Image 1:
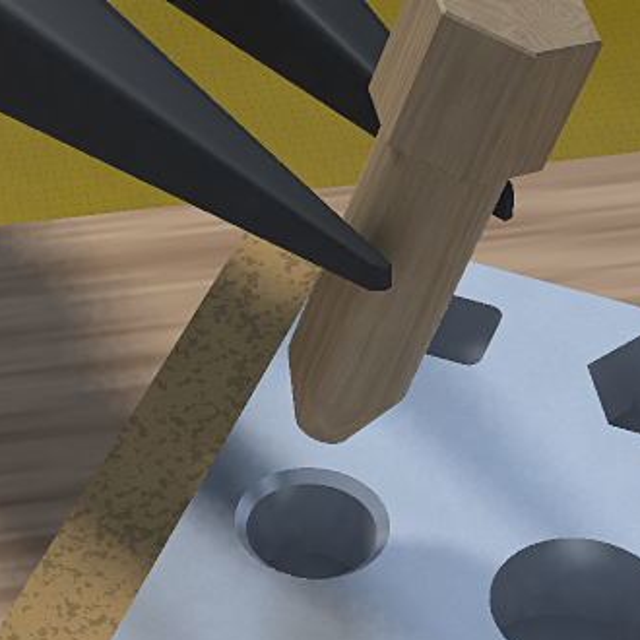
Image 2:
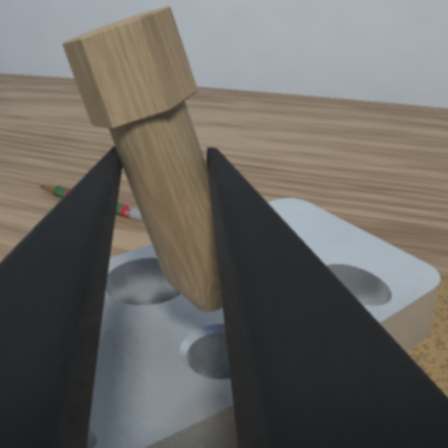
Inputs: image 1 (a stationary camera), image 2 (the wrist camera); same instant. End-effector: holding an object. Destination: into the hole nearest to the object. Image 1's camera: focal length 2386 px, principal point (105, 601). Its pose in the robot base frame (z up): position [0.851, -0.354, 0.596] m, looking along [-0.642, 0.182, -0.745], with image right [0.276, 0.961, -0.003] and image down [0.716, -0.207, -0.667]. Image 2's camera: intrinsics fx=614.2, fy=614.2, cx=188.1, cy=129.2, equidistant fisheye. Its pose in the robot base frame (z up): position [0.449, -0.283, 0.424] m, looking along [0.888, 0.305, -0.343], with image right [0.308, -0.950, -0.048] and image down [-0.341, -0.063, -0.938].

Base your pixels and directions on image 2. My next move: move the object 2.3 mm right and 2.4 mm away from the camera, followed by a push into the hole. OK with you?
Not yet. Tilt the object's top 15° right and 5° toward the camera, pivoting on its tip. Then make that move, and push it straight in.
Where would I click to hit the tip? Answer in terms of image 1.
(322, 424)
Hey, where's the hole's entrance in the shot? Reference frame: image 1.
(312, 522)
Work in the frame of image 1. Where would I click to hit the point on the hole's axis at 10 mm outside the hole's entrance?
(316, 481)
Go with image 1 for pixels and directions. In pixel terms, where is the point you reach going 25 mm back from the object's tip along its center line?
(374, 307)
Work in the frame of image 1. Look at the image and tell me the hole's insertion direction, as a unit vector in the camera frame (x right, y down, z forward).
[0.00, 0.67, 0.75]
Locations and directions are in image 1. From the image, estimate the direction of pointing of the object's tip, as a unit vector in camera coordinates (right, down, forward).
[-0.27, 0.69, 0.67]
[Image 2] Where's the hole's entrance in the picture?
(223, 350)
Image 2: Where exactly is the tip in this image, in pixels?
(213, 302)
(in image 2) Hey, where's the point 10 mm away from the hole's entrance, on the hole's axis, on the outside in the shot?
(222, 324)
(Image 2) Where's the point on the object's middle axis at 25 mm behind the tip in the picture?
(186, 226)
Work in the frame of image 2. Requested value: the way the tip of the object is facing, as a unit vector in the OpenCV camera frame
[0.31, 0.92, 0.23]
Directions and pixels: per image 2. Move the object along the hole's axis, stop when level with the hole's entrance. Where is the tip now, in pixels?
(215, 355)
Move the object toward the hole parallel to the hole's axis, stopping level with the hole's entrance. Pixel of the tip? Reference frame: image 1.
(315, 508)
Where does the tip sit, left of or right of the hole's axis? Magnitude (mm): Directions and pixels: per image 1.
0.3 mm right
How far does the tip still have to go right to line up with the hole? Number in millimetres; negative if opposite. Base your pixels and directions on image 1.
-0.3
